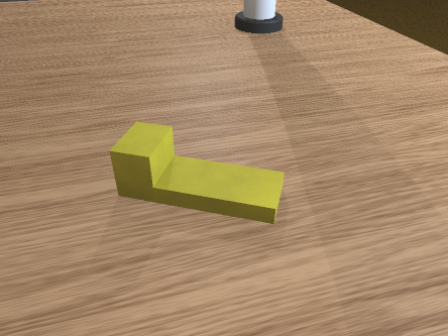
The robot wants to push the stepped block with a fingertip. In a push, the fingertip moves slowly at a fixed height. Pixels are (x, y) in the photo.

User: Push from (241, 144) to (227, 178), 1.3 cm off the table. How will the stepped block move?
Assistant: It slides, and turns clockwise by about 20° (seen from above).
